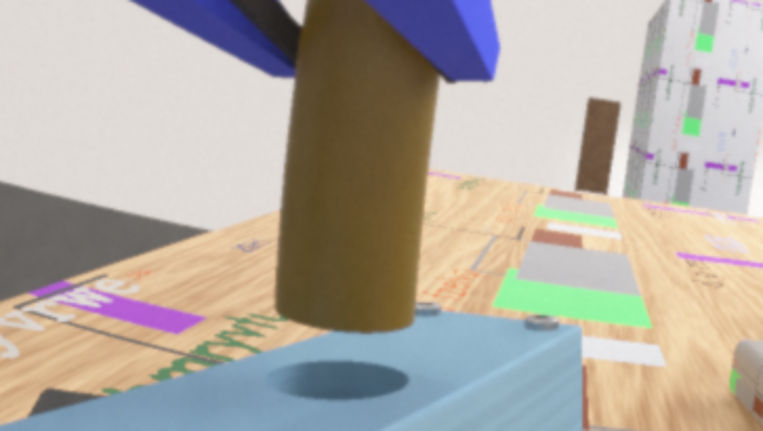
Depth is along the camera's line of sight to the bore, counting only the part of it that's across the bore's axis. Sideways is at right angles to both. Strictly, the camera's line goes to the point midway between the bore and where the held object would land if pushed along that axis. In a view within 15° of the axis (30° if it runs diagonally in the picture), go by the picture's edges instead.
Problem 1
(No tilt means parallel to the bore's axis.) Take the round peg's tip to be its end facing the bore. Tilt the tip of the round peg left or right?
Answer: Right
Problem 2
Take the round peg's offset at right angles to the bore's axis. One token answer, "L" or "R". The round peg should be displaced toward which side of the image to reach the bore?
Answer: L
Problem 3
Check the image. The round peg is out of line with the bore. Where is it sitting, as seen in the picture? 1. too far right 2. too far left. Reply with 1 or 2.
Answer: 1
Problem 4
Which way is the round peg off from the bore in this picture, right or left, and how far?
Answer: Right, 1.2 mm
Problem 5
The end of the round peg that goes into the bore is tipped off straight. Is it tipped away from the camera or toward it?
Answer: away
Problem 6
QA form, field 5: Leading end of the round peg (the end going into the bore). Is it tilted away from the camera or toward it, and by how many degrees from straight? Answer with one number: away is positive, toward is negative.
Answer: 3°
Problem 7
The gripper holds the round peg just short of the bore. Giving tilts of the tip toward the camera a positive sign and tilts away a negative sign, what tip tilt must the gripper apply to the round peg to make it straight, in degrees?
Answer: +3°
